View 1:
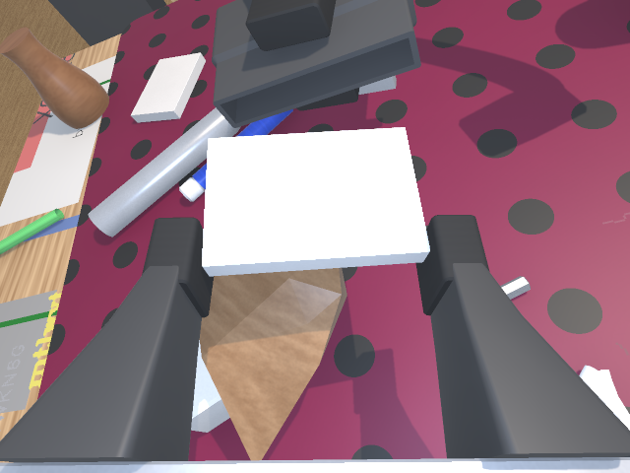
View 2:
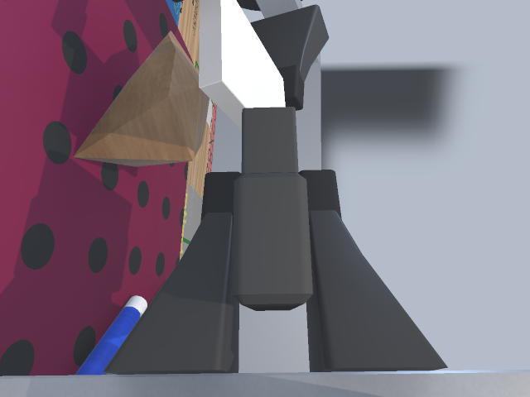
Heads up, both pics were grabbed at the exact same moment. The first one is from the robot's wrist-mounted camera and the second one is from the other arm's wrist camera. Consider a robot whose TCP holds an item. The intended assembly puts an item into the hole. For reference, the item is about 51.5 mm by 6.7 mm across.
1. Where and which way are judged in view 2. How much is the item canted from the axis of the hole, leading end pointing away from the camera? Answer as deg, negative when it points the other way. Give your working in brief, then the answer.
Leading end at (253, 129)
30 mm back along its center line: (249, 52)
If it were straight, that would be at (252, 53)
The difference has a component of 0.8 px toward the camera
At about 2.1 px/mm, that's 0.8 / 2.1 = 0.4 mm
Its tail end leans asin(0.4 / 30) = 1° that way, so its leading end points away from the camera
Answer: 1
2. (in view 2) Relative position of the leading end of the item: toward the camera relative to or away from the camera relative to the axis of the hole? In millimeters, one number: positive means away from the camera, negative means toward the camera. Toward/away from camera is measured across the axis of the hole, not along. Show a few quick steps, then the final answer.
View 2: leading end at (253, 129), hole at (269, 162)
View 1: leading end at (307, 140), hole at (312, 85)
Let g be the gap along the axis, d the offset away from view 2's camera, and s the offset to the right in view 2
s ≈ -5.0 mm
In view 2 it looks 10.5 mm out along the axis: 0.91 g - 0.42 d - 0.01 s = 10.5
In view 1 it looks -2.3 mm across the axis (right is positive): -0.93 d - 0.36 s = -2.3
Solving: g = 13.5 mm, d = 4.4 mm
Answer: 4.4
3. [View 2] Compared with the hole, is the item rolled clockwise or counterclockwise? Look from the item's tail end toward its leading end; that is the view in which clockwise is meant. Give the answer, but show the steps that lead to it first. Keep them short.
Across its leading end, its midline runs from (243, 132) to (262, 127)
Matched to the hole, that would run from (242, 130) to (263, 129)
So it's rolled about 22° clockwise
Answer: clockwise
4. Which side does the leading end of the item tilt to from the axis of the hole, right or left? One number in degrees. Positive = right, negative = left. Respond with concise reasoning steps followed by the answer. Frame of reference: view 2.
Leading end at (253, 129)
30 mm back along its center line: (249, 52)
If it were straight, that would be at (252, 53)
The difference has a component of 3.3 px left
At about 2.91 px/mm, that's 3.3 / 2.91 = 1.1 mm
Its tail end leans asin(1.1 / 30) = 2° that way, so its leading end points right
Answer: 2
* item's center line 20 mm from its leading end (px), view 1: (312, 205)
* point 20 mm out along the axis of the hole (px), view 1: (316, 144)
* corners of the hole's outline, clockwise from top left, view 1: (219, 104), (408, 37), (414, 64), (235, 123)
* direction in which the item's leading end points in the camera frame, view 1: [-0.07, -0.90, 0.43]
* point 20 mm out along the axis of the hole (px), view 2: (268, 103)
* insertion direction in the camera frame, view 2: [0.01, 0.95, -0.33]
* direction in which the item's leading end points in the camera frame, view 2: [0.05, 0.95, -0.31]
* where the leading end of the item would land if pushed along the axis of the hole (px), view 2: (253, 168)
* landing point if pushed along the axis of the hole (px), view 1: (305, 102)
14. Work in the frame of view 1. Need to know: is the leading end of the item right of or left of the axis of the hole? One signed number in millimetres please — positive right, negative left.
-2.2
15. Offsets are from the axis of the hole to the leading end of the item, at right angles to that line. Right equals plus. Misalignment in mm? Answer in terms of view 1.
-2.2 mm
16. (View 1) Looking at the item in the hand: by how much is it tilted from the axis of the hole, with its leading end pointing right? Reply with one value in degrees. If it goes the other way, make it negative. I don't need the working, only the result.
-1
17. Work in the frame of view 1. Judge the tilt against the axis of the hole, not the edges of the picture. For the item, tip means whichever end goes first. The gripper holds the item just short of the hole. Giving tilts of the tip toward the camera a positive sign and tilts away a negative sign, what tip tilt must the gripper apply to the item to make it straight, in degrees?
-2°
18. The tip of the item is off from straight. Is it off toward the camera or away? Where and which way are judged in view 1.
toward
